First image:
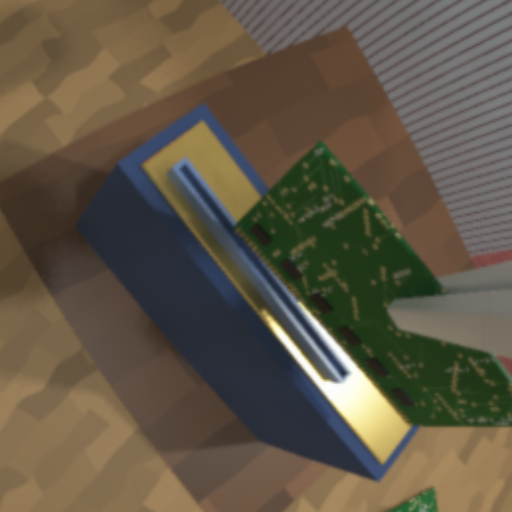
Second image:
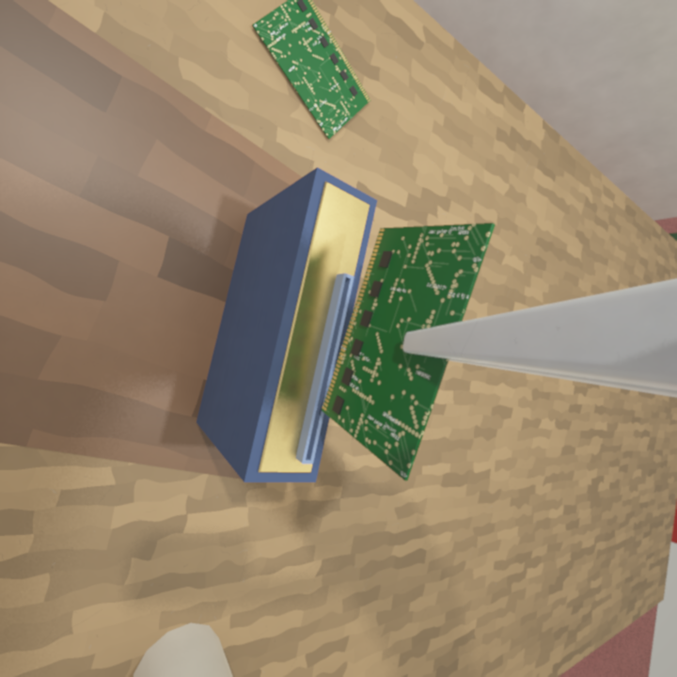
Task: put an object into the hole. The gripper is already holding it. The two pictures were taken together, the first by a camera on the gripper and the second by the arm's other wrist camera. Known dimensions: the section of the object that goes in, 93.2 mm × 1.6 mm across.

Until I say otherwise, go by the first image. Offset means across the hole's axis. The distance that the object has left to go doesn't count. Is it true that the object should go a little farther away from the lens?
No
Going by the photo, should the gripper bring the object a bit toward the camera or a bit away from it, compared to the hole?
A bit toward the camera, 14.0 mm.
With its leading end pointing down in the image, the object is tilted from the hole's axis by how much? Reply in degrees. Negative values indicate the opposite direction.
7.3
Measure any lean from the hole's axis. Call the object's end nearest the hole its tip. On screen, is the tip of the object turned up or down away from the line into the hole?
down
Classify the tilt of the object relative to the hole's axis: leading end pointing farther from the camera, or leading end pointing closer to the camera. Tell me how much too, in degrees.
5.7° farther
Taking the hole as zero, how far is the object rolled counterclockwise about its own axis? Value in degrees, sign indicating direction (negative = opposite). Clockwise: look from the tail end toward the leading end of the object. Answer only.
-0.3
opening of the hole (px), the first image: (268, 277)
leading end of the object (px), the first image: (326, 330)
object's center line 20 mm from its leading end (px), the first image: (356, 322)
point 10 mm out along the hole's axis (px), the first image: (282, 273)
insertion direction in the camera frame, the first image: [-0.50, 0.08, 0.86]
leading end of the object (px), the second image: (351, 321)
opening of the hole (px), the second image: (328, 367)
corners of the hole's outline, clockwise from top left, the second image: (345, 279), (350, 280), (311, 458), (306, 458)
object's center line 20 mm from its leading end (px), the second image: (375, 329)
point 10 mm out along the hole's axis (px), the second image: (339, 370)
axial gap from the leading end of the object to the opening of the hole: 10.5 mm
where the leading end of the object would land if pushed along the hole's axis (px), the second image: (339, 320)
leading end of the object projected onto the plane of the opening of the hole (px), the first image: (309, 331)
